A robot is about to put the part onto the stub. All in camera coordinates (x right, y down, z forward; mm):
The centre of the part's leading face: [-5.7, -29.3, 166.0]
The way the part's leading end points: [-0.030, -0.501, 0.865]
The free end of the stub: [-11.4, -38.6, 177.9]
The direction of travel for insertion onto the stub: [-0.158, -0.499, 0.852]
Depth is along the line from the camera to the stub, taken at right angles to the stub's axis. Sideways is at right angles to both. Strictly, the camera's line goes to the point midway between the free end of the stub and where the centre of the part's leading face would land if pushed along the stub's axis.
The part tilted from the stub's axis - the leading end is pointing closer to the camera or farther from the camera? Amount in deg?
2° farther
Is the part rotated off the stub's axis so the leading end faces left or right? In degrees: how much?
7° right
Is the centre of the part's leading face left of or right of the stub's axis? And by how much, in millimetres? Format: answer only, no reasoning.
2.5 mm right
